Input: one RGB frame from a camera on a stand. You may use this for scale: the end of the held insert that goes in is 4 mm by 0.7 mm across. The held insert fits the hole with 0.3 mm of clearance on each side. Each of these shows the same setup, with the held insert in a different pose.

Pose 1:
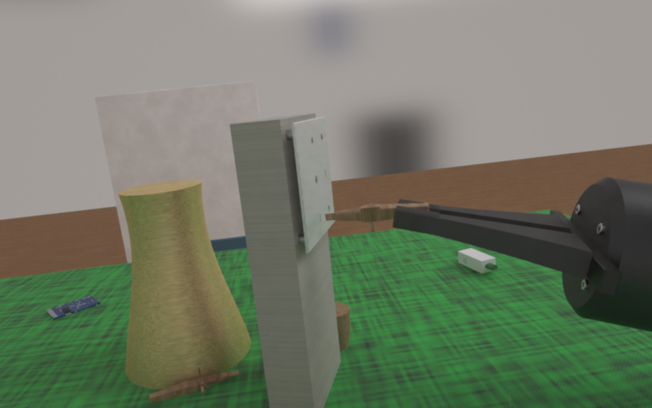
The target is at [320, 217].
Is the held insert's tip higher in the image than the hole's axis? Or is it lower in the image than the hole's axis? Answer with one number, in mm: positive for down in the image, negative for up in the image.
0.0

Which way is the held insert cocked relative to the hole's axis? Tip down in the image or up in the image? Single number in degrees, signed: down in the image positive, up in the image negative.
3

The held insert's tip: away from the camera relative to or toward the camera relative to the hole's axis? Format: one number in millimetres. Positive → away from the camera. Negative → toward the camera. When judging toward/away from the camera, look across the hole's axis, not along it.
0.0

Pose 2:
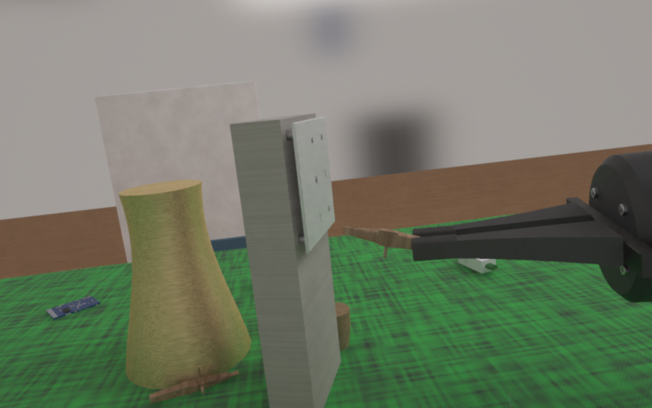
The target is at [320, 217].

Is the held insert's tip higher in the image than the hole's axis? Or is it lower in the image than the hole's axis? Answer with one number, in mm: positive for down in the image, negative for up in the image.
7.1

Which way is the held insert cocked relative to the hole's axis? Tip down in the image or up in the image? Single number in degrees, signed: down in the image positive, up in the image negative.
-11

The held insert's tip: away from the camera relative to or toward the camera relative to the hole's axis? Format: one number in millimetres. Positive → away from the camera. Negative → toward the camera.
1.5

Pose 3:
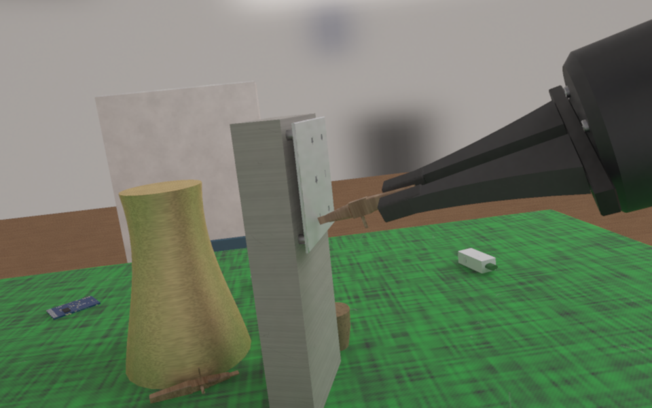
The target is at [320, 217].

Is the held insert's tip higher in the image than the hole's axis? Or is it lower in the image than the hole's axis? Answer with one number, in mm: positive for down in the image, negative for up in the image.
1.9

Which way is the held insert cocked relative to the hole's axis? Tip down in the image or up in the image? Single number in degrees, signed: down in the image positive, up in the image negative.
14

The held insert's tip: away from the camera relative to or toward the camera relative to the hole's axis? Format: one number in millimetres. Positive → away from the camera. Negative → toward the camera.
-5.7

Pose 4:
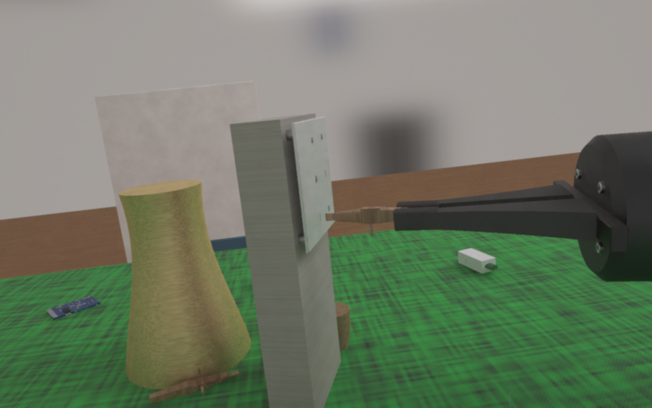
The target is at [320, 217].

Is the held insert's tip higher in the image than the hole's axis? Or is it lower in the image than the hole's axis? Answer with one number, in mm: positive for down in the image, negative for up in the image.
0.0

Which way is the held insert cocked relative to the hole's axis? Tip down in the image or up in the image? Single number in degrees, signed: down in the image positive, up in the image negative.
0

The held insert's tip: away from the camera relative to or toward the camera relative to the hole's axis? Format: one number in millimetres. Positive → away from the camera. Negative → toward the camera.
0.0

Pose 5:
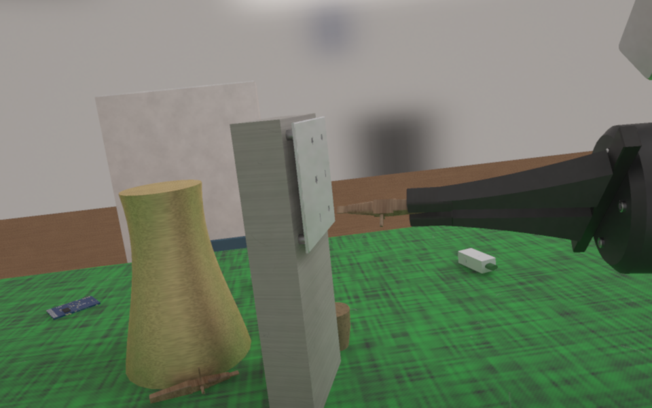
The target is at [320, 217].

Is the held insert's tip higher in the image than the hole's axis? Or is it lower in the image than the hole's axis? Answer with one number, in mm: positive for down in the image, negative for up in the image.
-3.5

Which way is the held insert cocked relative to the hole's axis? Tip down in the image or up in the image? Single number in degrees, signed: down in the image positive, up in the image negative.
0

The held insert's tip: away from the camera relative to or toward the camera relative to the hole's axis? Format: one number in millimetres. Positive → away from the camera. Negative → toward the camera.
-0.6

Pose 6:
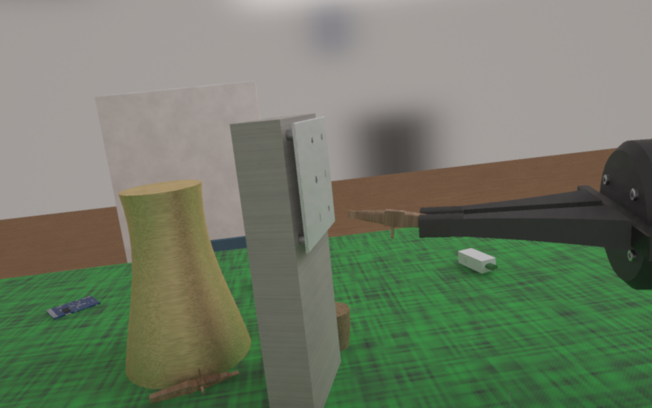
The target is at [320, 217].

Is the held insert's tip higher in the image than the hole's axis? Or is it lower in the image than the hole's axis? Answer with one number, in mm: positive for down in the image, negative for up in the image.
-1.1

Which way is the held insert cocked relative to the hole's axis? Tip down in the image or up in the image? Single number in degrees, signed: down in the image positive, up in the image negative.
-7

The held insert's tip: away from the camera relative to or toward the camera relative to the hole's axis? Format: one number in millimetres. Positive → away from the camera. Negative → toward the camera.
0.5

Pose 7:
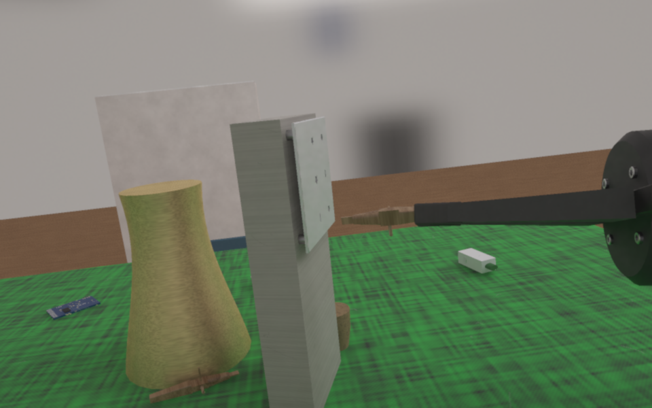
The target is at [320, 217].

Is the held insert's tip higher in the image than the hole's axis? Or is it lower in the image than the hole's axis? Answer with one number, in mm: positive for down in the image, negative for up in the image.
2.2

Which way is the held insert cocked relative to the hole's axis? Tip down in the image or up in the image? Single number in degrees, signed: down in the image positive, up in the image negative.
3

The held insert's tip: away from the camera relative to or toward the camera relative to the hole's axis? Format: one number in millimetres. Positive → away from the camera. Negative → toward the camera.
-8.5

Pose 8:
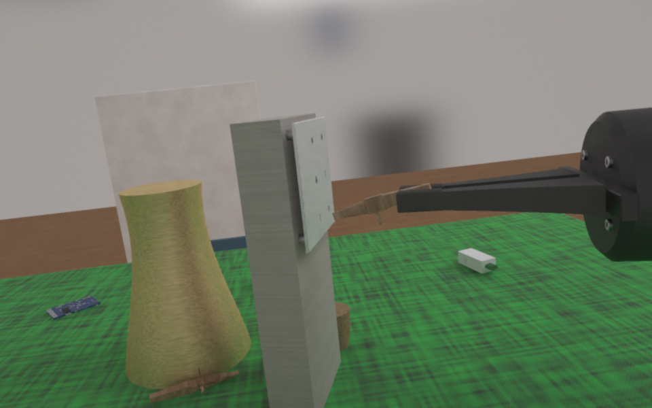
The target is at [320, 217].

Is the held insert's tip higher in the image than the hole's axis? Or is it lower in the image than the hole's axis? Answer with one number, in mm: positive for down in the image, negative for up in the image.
-0.1

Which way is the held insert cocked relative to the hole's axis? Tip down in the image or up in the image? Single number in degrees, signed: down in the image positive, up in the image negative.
13

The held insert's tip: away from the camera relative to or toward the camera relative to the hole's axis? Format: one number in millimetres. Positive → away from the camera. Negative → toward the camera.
2.7
